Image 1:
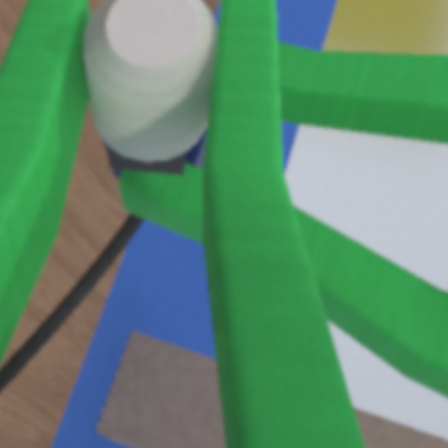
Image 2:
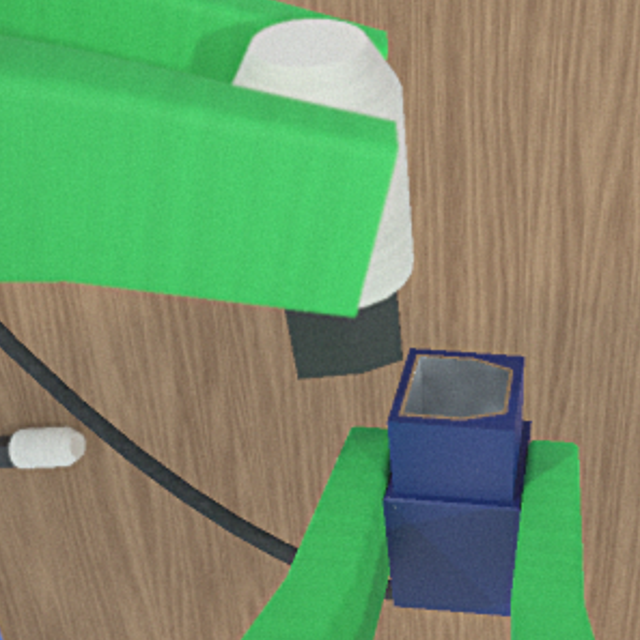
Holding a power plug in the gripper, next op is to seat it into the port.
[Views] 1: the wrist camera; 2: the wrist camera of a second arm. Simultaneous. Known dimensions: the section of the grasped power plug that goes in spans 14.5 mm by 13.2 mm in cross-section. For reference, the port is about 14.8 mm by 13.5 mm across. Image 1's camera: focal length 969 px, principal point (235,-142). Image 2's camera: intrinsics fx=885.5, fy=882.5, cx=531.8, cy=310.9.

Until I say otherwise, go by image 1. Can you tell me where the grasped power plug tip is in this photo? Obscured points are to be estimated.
(151,132)

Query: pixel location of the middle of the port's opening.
(161,74)

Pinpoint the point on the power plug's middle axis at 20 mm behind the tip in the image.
(151,91)

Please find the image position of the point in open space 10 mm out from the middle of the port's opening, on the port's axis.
(158,53)

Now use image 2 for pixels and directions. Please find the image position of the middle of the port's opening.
(459,387)

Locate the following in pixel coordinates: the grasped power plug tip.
(350,344)

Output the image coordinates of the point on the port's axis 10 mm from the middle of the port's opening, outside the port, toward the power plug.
(457,336)

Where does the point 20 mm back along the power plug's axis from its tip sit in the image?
(335,231)

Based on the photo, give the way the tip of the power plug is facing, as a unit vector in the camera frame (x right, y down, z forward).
[-0.03, 0.76, 0.65]

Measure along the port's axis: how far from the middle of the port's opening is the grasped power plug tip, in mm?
10.6 mm

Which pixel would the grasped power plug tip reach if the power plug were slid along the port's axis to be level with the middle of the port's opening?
(357,398)

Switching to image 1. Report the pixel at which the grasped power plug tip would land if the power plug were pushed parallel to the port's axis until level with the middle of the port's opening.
(155,151)

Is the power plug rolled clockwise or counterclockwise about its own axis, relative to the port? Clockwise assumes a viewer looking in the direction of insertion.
counterclockwise

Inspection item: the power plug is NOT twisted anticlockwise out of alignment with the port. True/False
False

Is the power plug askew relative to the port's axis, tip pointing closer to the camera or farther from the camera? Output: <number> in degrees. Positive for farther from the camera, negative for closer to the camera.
+1.6

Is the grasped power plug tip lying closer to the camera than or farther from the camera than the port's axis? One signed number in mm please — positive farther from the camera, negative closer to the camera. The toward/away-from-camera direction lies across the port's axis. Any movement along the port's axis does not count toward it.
-15.1

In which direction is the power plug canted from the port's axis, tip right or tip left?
left

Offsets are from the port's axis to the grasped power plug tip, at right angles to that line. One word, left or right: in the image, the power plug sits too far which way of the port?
left

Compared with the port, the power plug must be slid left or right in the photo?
Right
